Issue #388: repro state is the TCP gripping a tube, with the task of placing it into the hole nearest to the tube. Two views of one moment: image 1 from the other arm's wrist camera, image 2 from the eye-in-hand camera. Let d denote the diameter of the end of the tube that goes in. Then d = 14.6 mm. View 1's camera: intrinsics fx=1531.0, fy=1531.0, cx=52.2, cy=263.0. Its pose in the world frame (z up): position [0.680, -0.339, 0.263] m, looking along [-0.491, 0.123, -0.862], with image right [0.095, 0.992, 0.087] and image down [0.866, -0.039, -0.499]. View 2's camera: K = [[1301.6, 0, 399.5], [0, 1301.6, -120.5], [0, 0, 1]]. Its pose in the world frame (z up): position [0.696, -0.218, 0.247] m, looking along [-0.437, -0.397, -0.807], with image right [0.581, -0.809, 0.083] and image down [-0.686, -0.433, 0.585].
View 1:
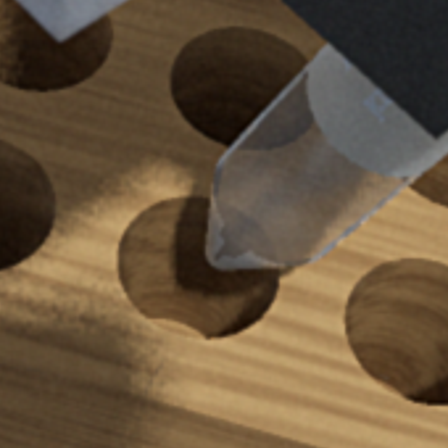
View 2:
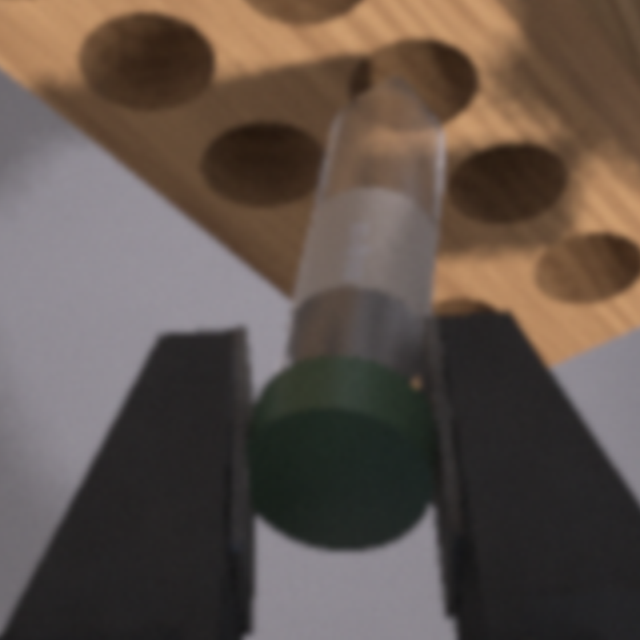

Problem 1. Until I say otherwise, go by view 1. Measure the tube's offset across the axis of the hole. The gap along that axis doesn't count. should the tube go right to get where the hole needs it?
no
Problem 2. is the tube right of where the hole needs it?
yes
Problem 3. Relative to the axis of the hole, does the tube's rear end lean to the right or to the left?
right
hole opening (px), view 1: (198, 265)
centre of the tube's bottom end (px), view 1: (220, 254)
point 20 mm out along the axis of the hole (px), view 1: (233, 164)
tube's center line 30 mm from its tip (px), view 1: (363, 120)
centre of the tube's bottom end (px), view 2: (395, 87)
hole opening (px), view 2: (414, 86)
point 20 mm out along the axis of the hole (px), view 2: (428, 200)
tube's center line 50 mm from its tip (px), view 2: (355, 351)
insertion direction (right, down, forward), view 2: [-0.08, -0.58, 0.81]
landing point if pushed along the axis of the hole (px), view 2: (395, 83)
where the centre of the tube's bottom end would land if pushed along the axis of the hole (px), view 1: (219, 257)
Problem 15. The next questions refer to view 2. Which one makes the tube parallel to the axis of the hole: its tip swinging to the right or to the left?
left
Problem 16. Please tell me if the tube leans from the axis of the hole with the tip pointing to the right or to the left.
right
